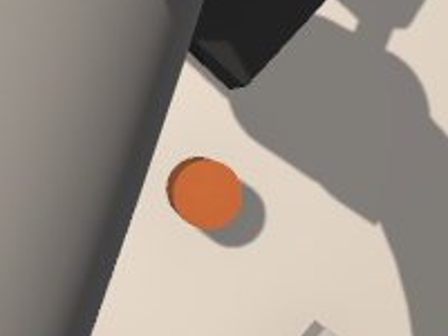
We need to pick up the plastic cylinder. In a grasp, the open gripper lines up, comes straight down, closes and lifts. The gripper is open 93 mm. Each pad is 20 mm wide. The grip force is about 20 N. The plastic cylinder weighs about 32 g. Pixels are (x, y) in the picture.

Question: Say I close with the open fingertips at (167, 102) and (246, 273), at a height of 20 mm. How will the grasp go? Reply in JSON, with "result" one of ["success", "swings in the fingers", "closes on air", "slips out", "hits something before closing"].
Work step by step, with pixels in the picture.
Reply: Way in: clear.
The fingers overlap it by 23 mm from their tips.
Width at the pads: 32 mm
Once gripped, the pads press on it head-on.
Weight: about 32 g
Center of mass: (202, 191), 3 mm horizontally from the middle of where it's gripped
The pads can hold that.
Answer: {"result": "success"}
